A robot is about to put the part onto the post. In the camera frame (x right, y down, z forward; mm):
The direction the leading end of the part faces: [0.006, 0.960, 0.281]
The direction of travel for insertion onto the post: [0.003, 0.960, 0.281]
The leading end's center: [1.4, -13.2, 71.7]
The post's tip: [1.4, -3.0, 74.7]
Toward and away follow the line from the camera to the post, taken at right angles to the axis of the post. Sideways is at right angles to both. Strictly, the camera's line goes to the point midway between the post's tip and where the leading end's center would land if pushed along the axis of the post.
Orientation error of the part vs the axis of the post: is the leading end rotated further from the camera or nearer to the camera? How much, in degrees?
0.0°
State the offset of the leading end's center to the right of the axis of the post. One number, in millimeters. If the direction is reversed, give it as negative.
0.0
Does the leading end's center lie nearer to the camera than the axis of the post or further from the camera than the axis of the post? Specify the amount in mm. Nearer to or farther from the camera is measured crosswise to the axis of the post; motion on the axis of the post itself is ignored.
0.0 mm
